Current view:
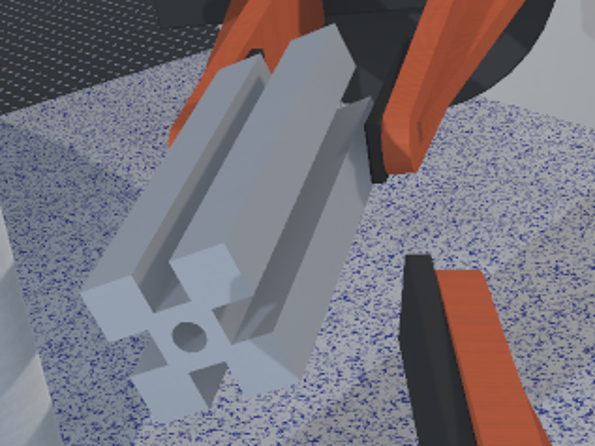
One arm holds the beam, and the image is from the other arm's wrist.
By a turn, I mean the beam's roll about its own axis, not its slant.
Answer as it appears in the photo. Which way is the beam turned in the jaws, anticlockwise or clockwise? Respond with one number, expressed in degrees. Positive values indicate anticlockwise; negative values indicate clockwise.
17.7

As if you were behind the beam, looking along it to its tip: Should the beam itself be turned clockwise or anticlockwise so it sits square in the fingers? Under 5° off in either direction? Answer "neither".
anticlockwise
